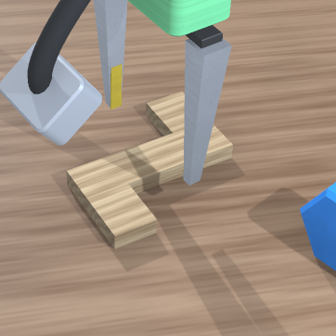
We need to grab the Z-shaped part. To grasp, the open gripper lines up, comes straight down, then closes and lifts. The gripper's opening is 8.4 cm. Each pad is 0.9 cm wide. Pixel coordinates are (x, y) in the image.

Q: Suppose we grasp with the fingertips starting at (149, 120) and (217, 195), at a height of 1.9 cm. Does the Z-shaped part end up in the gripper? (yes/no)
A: no
